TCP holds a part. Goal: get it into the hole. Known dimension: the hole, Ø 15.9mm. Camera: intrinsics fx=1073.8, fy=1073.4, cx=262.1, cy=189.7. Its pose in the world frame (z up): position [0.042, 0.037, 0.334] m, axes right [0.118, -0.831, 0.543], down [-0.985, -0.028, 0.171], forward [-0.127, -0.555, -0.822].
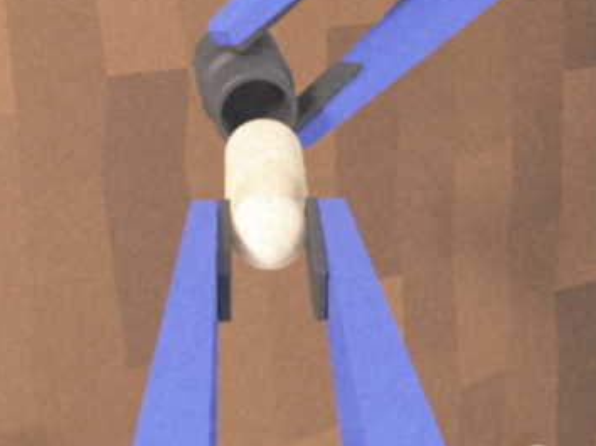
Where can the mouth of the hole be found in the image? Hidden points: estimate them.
[256, 113]
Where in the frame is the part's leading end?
[263, 153]
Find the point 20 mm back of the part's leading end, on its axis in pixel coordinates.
[266, 197]
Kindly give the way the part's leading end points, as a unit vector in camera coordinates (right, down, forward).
[-0.03, -0.44, 0.90]
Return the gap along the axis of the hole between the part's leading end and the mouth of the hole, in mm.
17.3
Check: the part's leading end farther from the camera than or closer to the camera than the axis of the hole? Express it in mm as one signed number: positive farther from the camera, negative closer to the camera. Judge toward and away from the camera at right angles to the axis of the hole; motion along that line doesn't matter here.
+1.6
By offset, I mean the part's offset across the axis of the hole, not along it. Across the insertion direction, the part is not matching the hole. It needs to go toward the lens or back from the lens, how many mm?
Toward the lens, 1.6 mm.
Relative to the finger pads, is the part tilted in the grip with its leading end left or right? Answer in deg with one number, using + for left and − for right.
0.0
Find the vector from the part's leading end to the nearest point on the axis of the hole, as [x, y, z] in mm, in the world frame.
[2.1, -0.3, 0.9]
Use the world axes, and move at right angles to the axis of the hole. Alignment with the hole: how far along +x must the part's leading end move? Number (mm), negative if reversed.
+2.1
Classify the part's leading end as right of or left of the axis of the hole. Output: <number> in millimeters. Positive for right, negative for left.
-1.6
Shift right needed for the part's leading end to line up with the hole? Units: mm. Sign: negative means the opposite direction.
+1.6
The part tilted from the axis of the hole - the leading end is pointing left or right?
Right
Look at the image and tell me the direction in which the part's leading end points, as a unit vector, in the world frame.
[0.32, -0.46, -0.83]
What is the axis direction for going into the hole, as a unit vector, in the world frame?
[0.30, -0.36, -0.89]
